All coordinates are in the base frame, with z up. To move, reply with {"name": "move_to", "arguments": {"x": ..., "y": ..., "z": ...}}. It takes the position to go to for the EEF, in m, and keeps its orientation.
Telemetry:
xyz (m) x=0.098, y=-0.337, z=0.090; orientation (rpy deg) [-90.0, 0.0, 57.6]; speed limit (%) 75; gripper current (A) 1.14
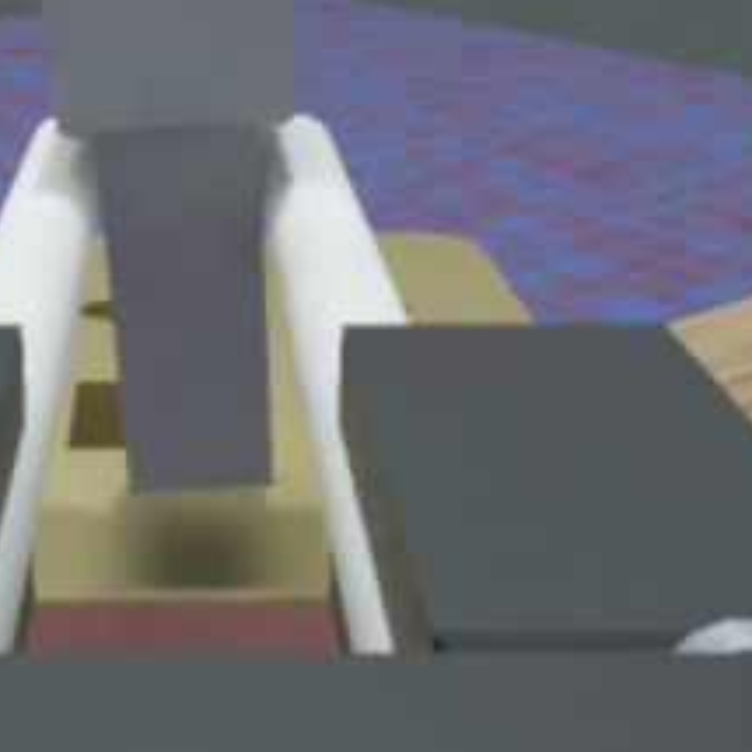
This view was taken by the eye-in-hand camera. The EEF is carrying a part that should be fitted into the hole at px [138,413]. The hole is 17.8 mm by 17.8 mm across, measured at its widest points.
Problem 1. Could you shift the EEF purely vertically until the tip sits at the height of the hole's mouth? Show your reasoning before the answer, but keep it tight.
Now at x=0.098, y=-0.337, z=0.090
Move by x=0.000, y=0.000, z=-0.008
x: 0.098 + 0.000 = 0.098
y: -0.337 + 0.000 = -0.337
z: 0.090 - 0.008 = 0.082
Answer: {"name": "move_to", "arguments": {"x": 0.098, "y": -0.337, "z": 0.082}}
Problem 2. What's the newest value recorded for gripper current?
1.14 A
